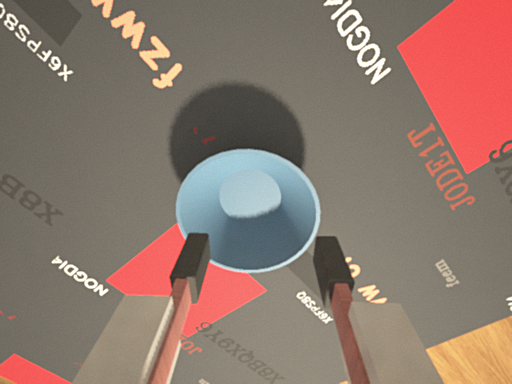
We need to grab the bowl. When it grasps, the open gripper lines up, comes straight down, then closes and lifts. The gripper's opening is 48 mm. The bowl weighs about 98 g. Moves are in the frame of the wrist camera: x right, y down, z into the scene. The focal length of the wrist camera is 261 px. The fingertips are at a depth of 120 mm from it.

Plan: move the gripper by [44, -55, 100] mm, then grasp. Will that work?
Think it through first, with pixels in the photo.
Open fingertips: [283, 157] and [340, 158]
Their height above the table: 25 mm
Way in: a finger hits the bowl at [273, 156].
Answer: No.

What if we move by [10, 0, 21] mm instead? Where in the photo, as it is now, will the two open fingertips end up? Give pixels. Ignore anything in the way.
[236, 238] and [324, 240]

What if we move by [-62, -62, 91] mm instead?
[153, 145] and [212, 146]

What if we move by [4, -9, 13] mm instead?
[223, 223] and [317, 226]

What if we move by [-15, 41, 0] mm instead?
[176, 333] and [280, 337]

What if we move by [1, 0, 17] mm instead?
[217, 239] and [308, 241]

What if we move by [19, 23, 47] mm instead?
[252, 266] and [327, 268]

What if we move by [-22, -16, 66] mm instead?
[195, 204] and [262, 206]

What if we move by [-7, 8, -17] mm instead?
[184, 274] and [305, 278]
